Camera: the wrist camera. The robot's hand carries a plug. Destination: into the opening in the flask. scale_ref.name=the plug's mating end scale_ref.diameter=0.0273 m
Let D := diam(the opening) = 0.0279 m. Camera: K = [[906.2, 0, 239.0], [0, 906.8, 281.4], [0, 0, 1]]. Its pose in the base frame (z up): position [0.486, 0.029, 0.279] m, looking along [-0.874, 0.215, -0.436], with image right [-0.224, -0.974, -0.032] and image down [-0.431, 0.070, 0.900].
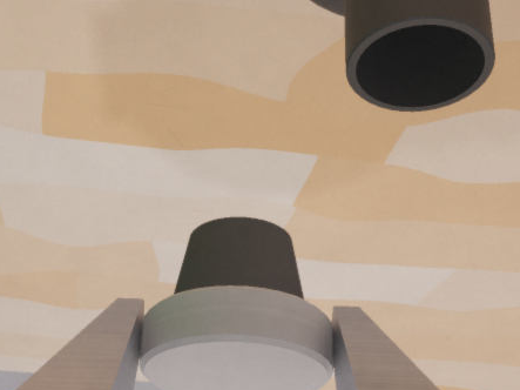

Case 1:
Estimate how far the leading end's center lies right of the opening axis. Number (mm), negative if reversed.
-39

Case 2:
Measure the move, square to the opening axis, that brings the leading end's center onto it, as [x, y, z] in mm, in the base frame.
[1.3, -39.3, 0.0]

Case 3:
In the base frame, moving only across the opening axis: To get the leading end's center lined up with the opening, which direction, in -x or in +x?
+x

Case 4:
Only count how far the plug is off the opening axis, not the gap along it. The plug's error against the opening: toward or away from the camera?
Away

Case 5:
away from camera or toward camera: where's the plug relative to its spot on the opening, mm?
away from camera, 6 mm

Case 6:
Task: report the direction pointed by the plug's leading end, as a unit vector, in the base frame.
[0.00, 0.00, -1.00]

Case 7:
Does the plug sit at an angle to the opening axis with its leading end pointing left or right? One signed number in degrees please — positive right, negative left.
0

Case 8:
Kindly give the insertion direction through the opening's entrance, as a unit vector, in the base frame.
[0.00, 0.00, -1.00]
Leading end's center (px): [240, 242]
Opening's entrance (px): [419, 68]
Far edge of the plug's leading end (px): [245, 265]
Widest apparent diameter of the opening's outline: 130 px
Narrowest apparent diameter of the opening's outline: 81 px
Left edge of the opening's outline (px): [355, 71]
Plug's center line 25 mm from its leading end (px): [236, 353]
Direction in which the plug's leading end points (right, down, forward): [0.03, -0.90, 0.44]
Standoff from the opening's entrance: 39 mm
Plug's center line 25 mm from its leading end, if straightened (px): [236, 353]
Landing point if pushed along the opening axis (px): [246, 92]
